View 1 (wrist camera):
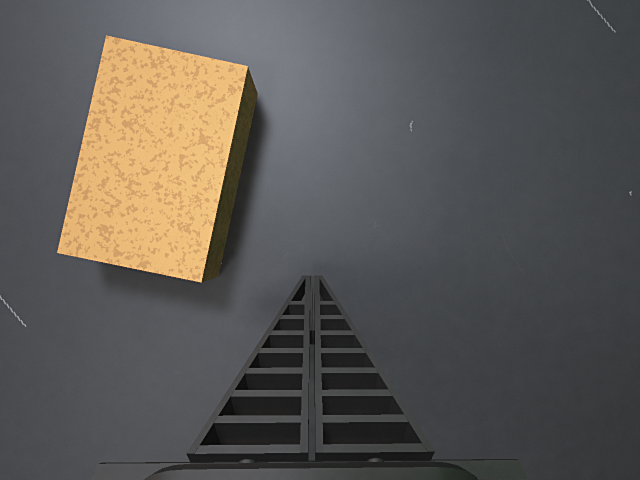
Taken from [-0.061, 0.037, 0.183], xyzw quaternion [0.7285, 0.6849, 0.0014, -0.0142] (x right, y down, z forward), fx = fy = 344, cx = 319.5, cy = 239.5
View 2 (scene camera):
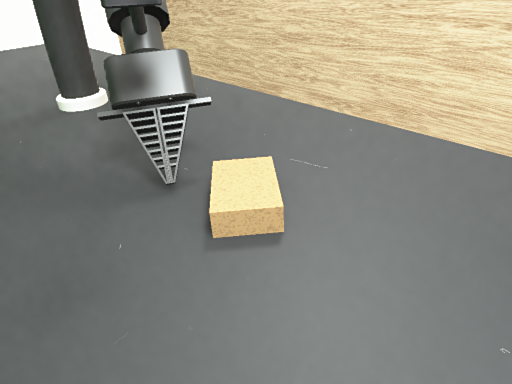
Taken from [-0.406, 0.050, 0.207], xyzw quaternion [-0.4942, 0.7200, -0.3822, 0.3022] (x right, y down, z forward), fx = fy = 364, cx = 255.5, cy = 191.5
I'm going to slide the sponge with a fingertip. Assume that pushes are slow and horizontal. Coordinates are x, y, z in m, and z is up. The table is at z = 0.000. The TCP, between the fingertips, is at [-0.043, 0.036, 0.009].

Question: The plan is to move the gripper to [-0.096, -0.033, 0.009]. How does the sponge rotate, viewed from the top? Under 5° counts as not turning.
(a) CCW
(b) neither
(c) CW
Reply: c

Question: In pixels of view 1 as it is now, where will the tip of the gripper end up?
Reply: [168, 186]

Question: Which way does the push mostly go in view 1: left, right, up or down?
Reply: left

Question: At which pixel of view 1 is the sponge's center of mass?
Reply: [166, 165]
